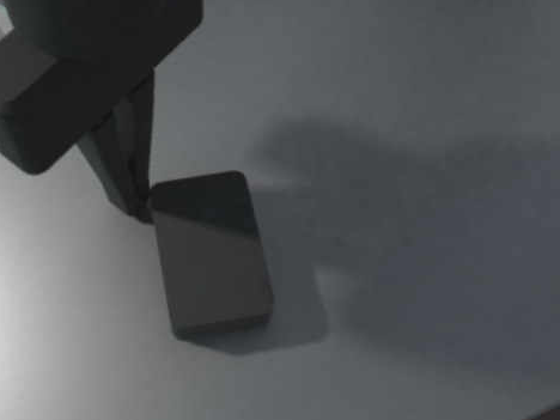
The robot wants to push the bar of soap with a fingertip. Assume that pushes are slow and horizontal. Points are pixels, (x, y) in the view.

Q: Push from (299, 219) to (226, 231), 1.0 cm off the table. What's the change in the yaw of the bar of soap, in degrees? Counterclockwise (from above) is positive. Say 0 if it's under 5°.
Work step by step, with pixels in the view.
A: In the view, it goes mostly left.
The center of mass is at (209, 253).
The push's line passes above the center of mass.
Pushing left, above the center of mass, turns it counterclockwise.
Answer: 21
